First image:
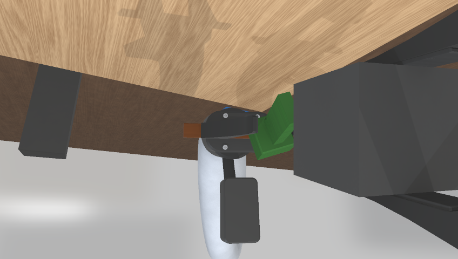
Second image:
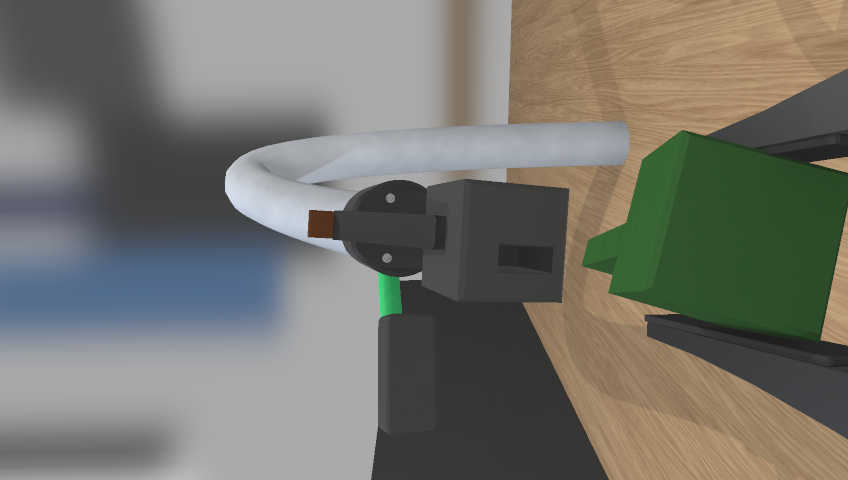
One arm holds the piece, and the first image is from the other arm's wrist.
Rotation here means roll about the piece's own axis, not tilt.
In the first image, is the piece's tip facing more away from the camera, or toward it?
Toward
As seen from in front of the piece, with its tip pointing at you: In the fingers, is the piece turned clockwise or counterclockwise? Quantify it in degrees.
Counterclockwise, 15°
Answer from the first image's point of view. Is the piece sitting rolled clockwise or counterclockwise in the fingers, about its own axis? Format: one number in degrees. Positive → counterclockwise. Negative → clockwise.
15
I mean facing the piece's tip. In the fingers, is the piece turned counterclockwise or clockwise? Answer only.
Counterclockwise
